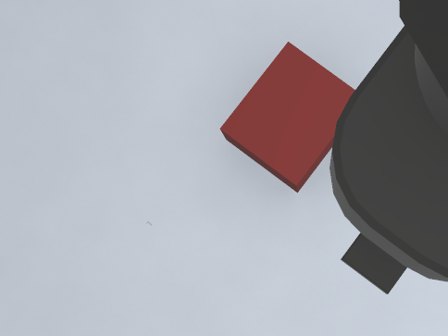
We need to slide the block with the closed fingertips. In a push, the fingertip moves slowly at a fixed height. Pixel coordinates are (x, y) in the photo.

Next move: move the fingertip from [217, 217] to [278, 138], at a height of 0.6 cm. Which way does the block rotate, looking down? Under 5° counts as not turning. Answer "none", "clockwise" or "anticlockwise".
none

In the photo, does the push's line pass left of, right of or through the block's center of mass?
Through it

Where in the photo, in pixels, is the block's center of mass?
[293, 118]
